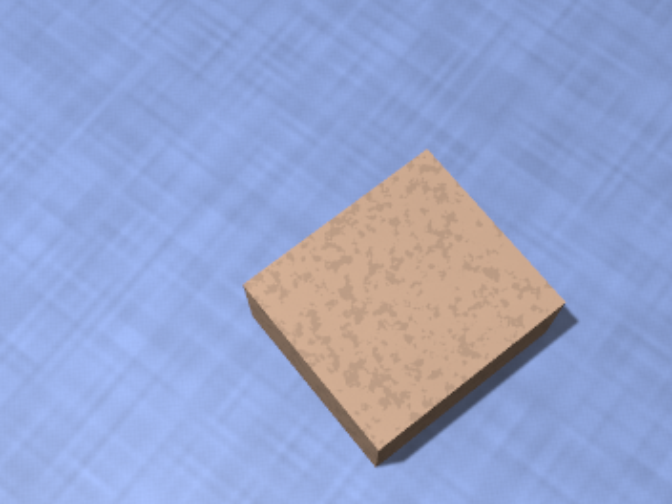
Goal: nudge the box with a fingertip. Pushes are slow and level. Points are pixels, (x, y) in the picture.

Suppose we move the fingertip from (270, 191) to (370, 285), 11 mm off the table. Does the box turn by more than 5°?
No
